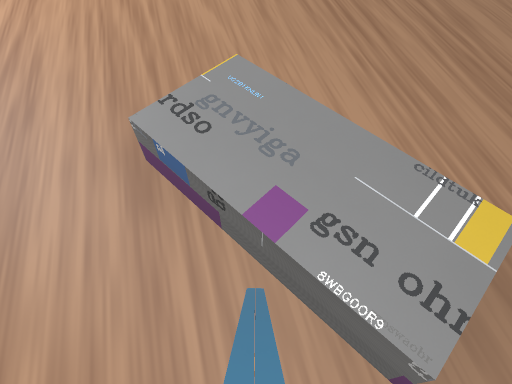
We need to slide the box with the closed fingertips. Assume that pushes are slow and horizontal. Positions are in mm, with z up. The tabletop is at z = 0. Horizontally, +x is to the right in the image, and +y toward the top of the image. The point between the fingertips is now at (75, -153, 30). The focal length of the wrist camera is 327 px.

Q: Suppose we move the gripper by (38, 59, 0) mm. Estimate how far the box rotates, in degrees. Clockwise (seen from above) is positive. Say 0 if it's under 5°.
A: -19
